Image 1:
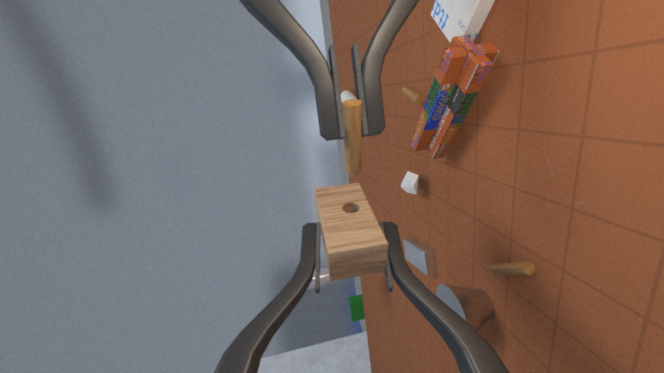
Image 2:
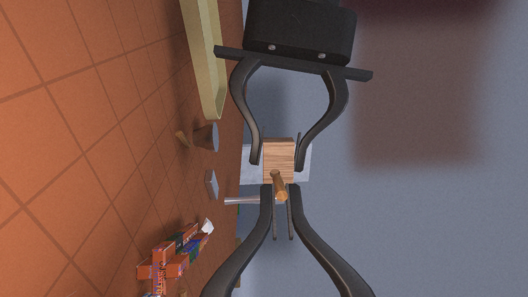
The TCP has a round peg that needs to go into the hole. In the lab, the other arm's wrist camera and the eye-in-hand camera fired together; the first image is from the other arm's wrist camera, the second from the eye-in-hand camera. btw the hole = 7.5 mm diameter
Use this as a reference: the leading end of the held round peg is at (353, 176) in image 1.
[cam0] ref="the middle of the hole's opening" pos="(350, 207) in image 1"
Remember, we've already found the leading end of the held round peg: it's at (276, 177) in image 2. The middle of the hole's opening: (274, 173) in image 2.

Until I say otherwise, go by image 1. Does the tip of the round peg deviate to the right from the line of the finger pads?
yes

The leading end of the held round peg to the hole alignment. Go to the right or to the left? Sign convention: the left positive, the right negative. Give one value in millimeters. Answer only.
1.2

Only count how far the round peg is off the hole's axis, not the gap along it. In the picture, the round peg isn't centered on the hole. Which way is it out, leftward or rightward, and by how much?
Rightward, 1.2 mm

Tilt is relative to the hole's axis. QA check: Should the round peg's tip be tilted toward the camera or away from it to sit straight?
The tip should be tilted 4° toward the camera.

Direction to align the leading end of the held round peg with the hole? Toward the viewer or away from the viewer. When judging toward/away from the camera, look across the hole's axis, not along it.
away

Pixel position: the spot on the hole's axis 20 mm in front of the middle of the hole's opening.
(350, 167)

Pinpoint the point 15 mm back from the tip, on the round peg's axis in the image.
(352, 140)

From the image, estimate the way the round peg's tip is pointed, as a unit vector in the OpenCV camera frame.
[0.06, 0.79, 0.61]

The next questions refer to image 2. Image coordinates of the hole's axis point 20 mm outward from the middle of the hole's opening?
(276, 185)

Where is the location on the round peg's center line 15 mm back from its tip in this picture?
(279, 186)

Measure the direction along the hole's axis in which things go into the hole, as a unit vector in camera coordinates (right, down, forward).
[-0.01, -0.28, 0.96]

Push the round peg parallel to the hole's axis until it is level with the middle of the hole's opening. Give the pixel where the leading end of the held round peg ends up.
(275, 165)

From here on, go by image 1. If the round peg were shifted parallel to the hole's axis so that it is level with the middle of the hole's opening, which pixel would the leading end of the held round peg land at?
(353, 216)
